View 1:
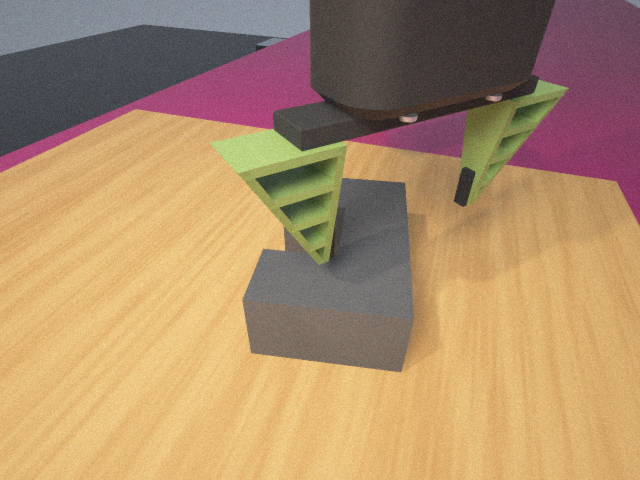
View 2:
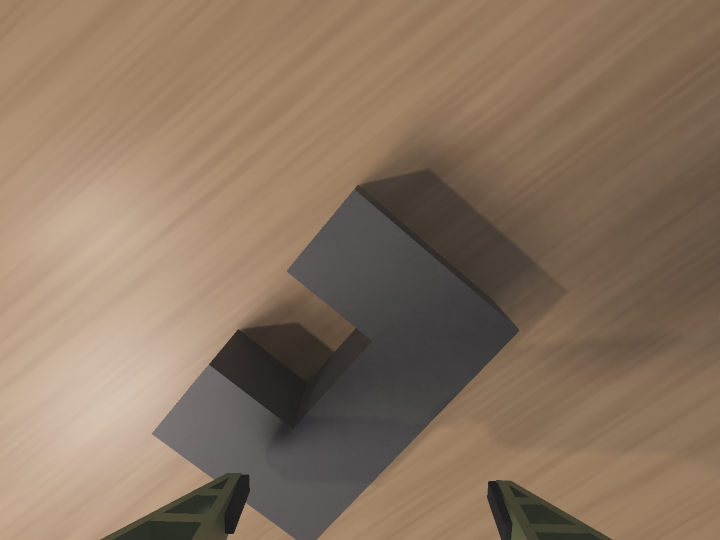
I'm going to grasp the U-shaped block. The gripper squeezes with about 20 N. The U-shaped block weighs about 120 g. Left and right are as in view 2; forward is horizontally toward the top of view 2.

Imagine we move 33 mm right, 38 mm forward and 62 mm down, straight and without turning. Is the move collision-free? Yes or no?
No

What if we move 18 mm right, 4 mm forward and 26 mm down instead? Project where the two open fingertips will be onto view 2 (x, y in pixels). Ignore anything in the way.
[324, 419] and [525, 424]

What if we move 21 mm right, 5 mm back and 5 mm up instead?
[326, 512] and [574, 519]

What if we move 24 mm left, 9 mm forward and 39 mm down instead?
[208, 386] and [393, 390]
